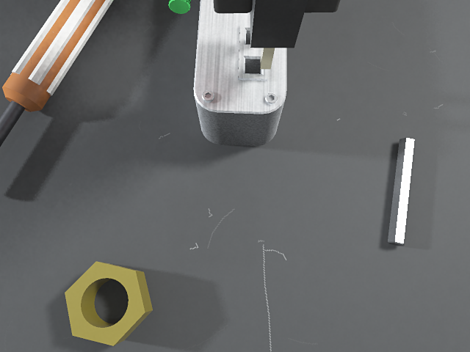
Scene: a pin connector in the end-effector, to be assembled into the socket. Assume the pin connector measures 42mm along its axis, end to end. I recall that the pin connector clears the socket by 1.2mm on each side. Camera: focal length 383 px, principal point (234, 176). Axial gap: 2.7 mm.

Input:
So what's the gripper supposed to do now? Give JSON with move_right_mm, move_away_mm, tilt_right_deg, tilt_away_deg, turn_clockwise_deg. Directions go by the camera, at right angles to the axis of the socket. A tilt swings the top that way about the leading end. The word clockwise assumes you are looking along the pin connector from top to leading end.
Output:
{"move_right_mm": -3.9, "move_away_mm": 1.1, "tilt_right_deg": -1, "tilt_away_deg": 0, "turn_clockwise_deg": 3}
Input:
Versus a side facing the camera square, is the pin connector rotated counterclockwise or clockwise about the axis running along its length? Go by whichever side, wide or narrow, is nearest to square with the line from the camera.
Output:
counterclockwise
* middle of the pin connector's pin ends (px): (264, 49)
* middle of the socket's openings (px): (253, 50)
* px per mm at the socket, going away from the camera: 2.4
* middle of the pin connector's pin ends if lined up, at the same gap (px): (254, 46)
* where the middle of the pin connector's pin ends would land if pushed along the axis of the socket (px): (264, 54)
